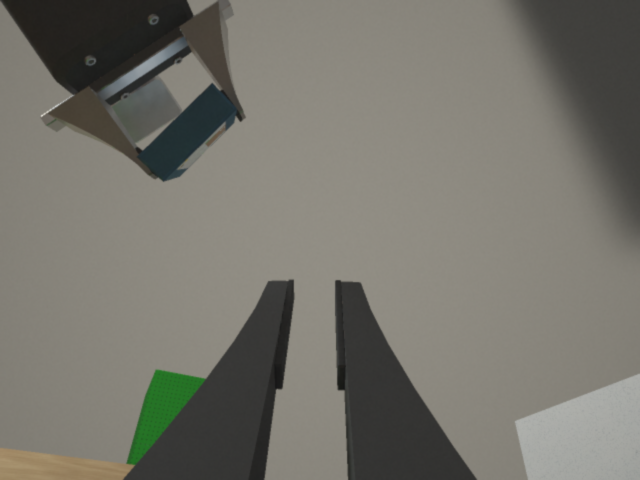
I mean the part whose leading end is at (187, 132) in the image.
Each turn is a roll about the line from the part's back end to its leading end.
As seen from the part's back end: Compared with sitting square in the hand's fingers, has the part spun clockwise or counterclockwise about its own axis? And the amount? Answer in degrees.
Clockwise, 9.8°
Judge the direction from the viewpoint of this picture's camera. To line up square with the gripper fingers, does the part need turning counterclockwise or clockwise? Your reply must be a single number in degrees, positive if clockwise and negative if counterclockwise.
+9.8
